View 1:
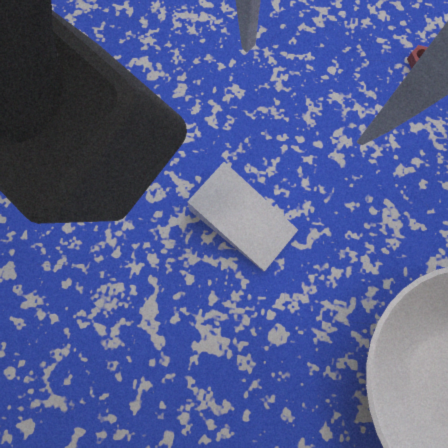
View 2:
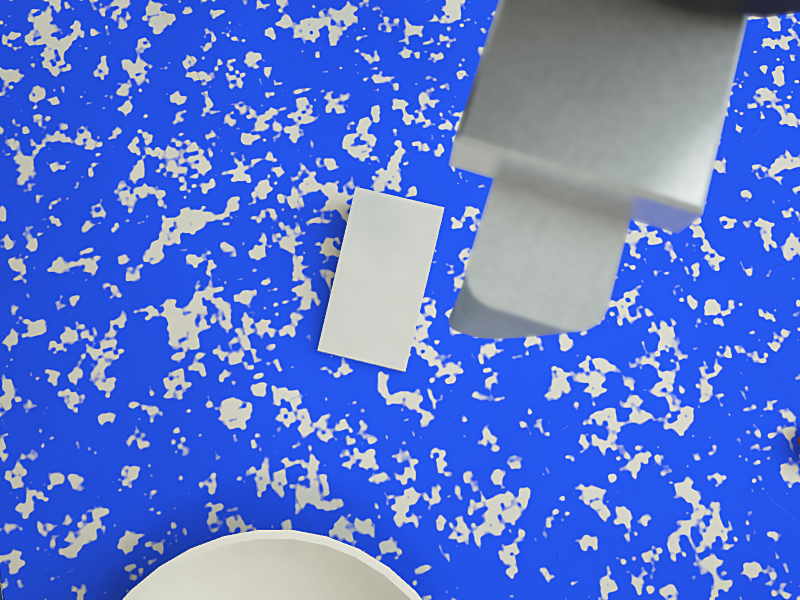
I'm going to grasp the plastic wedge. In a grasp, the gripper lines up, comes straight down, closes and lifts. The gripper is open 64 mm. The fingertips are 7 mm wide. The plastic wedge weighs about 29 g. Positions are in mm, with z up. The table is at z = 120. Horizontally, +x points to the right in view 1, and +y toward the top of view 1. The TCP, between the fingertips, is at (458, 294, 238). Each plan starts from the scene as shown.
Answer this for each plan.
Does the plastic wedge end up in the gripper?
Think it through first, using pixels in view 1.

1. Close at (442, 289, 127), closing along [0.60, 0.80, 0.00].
Open fingertips: (221, 222) and (273, 156)
Their height above the table: 7 mm
Way in: a finger hits the plastic wedge at (218, 218).
Answer: No

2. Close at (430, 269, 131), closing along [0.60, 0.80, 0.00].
Open fingertips: (204, 249) and (258, 179)
Their height above the table: 11 mm
Way in: clear.
The fingers overlap it by 4 mm from their tips.
Width at the pads: 38 mm
Once gripped, the pads press on it head-on.
Weight: about 29 g
Center of mass: (234, 210), 0 mm horizontally from the middle of where it's gripped
The pads can hold that.
Answer: Yes

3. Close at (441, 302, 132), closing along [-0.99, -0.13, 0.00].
Open fingertips: (203, 174) and (291, 163)
Their height above the table: 12 mm
Way in: clear.
The fingers overlap it by 8 mm from their tips.
They meet a corner or a slope.
That's too steep for friction to hold.
Answer: No

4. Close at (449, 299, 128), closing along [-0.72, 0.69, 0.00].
Open fingertips: (226, 147) and (291, 204)
Their height above the table: 8 mm
Way in: clear.
Between the pads: nothing. They close 7 mm to the side of it.
Answer: No

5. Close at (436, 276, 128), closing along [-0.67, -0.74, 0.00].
Open fingertips: (209, 238) and (269, 174)
Their height above the table: 8 mm
Way in: clear.
The fingers overlap it by 7 mm from their tips.
Width at the pads: 38 mm
Once gripped, the pads press on it head-on.
Weight: about 29 g
Center of mass: (234, 210), 1 mm horizontally from the middle of where it's gripped
The pads can hold that.
Answer: Yes
